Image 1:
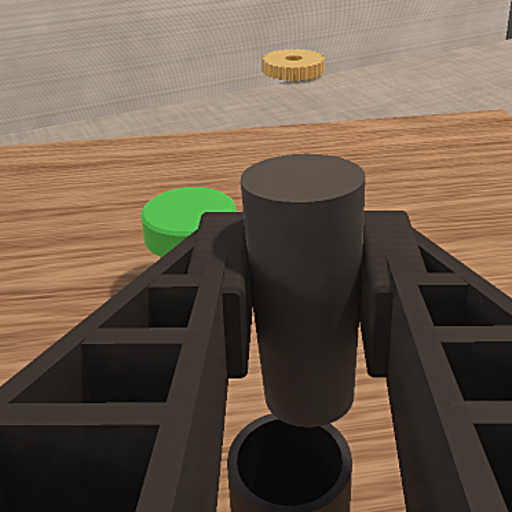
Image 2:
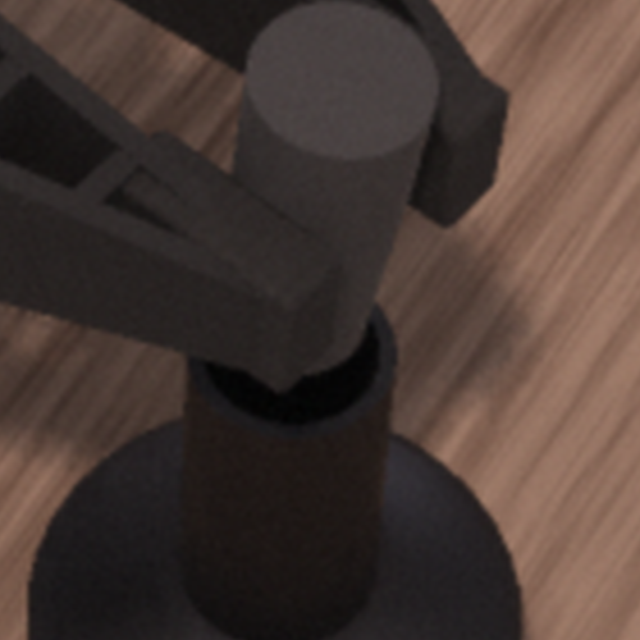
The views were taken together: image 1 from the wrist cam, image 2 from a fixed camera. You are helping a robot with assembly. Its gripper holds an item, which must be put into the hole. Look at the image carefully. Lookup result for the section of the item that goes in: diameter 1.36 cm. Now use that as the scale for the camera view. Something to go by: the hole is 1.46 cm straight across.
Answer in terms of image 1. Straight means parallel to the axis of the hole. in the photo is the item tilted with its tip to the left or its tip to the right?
right
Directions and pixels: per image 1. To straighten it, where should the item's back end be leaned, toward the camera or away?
It should be leaned toward the camera.
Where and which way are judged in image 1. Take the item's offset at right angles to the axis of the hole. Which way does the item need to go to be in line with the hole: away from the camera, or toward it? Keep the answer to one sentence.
It needs to go toward the camera.
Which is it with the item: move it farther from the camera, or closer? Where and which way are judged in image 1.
Move it closer to the camera, 2 mm.
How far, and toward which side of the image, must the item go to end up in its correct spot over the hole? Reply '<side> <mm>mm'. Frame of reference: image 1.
left 3mm
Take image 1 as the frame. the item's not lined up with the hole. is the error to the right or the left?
to the right
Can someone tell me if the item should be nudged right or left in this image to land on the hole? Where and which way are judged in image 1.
It should be nudged left.
